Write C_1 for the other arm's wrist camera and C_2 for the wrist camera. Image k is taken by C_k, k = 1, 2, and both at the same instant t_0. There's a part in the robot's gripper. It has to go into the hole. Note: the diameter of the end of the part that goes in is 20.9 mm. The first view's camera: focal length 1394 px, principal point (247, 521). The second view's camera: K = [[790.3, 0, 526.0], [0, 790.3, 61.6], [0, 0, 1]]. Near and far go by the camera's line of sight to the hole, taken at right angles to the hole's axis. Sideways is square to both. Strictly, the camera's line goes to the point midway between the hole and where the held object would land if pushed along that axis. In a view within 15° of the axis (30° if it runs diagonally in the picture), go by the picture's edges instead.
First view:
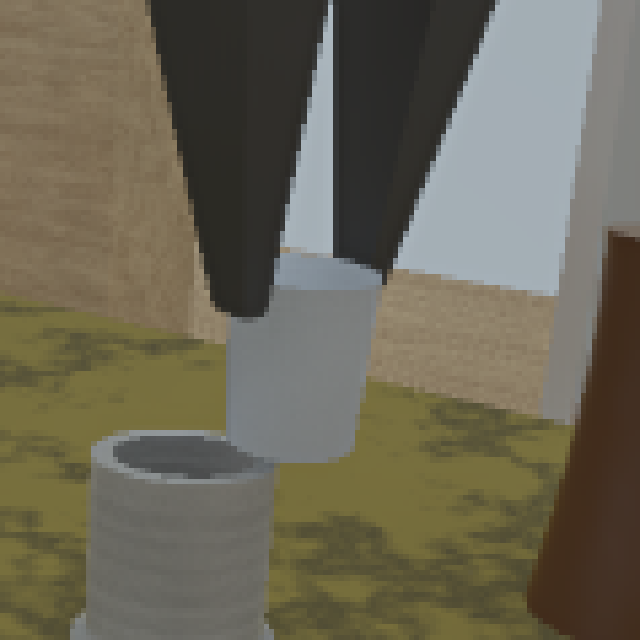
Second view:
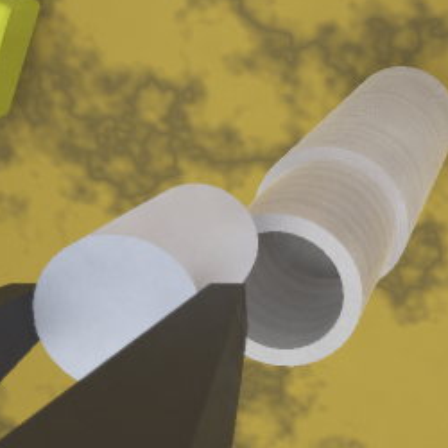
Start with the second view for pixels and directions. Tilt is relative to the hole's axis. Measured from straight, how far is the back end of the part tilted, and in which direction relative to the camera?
4°, toward the camera
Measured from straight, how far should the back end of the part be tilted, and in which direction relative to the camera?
4°, away from the camera
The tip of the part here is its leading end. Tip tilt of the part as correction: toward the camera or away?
As correction, the tip should be tilted 4° toward the camera.
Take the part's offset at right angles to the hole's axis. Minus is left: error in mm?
-15.7 mm
